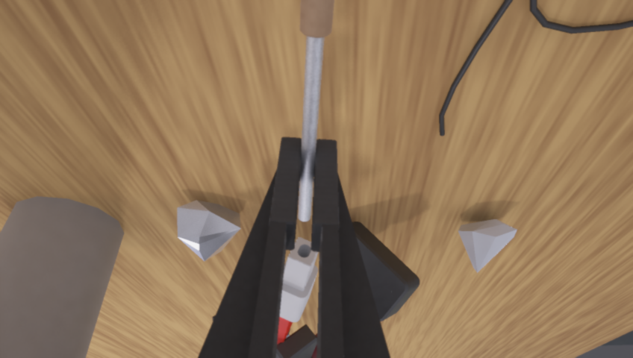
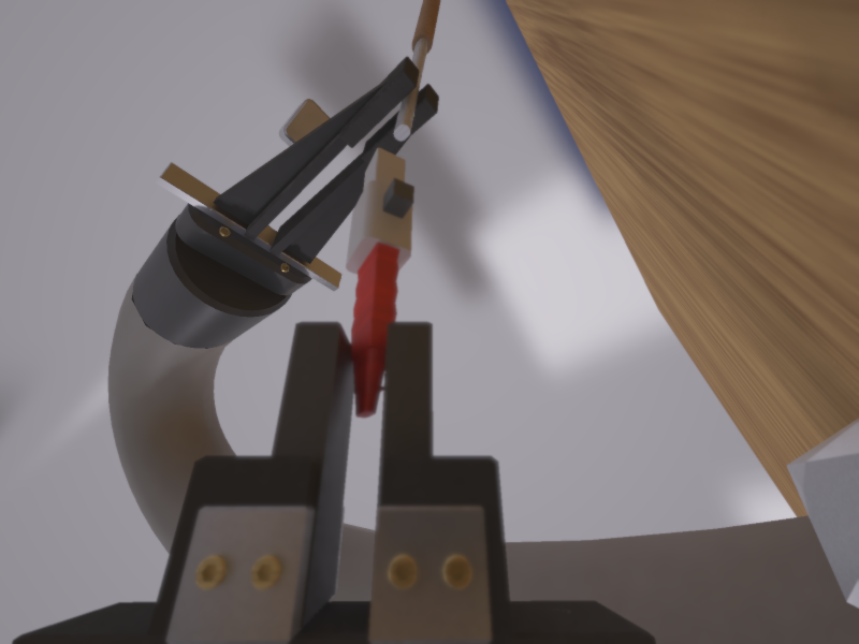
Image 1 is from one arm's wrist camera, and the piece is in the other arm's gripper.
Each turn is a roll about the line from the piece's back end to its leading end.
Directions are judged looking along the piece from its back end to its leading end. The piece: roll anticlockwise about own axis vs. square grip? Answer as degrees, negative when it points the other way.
-29
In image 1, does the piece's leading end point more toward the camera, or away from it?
toward
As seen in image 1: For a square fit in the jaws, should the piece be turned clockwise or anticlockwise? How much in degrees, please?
clockwise, 29°
